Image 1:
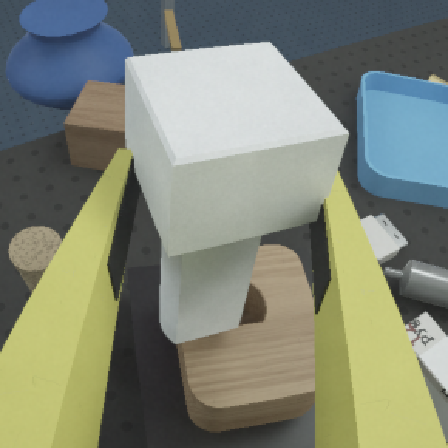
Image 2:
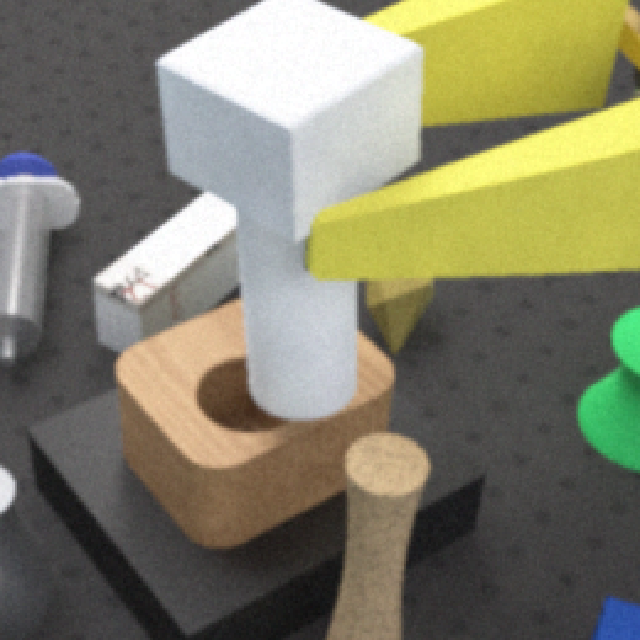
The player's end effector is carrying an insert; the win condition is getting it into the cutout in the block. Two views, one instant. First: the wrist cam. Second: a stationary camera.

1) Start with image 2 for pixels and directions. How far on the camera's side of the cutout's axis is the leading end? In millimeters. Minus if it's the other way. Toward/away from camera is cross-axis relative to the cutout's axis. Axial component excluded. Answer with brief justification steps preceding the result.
Image 2: leading end at [303, 383], cutout at [249, 393]
Image 1: leading end at [199, 318], cutout at [228, 306]
Let g be the gap along the axis, d the offset away from image 2's camera, and s the offset to the right in image 2
s ≈ 15.0 mm
In image 2 it looks 2.9 mm out along the axis: 0.71 g + 0.7 d - 0.02 s = 2.9
In image 1 it looks -10.0 mm across the axis (right is positive): 0.95 d - 0.3 s = -10.0
Solving: g = 10.2 mm, d = -5.8 mm
Final answer: 5.8
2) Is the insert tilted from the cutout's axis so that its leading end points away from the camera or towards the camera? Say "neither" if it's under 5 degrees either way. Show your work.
Leading end at [303, 383]
50 mm back along its center line: [297, 238]
If it were straight, that would be at [311, 239]
The difference has a component of 0.8 px away from the camera
At about 2.51 px/mm, that's 0.8 / 2.51 = 0.3 mm
Its back end leans asin(0.3 / 50) = 0° that way
Final answer: neither
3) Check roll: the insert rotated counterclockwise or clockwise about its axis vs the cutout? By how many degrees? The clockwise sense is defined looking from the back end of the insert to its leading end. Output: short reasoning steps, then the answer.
Across its leading end, its midline runs from [275, 404] to [330, 363]
Matched to the cutout, that would run from [271, 400] to [335, 367]
So it's rolled about 10° counterclockwise
Final answer: 10 degrees counterclockwise
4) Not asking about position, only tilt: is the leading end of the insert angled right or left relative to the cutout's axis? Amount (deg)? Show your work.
Leading end at [303, 383]
50 mm back along its center line: [297, 238]
If it were straight, that would be at [311, 239]
The difference has a component of 14.4 px left
At about 4.03 px/mm, that's 14.4 / 4.03 = 3.6 mm
Its back end leans asin(3.6 / 50) = 4° that way, so its leading end points right
Final answer: 4 degrees right
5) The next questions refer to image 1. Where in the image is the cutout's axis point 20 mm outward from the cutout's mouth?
[232, 281]
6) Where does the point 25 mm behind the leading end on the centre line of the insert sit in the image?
[204, 280]
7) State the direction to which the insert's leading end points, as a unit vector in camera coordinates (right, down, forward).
[-0.10, 0.77, 0.63]
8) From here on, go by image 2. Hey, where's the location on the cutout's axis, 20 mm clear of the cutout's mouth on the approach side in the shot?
[250, 341]
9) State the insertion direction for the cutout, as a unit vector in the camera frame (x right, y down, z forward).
[-0.01, 0.70, 0.72]
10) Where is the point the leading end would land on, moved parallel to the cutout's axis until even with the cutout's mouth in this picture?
[302, 409]
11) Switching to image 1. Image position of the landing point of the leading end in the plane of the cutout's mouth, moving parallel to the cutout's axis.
[198, 330]
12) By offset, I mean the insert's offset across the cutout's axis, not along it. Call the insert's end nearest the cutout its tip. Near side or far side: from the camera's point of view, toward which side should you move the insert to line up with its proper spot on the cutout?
Far side
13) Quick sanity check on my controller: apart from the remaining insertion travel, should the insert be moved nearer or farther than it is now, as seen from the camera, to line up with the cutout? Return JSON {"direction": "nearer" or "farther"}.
{"direction": "farther"}
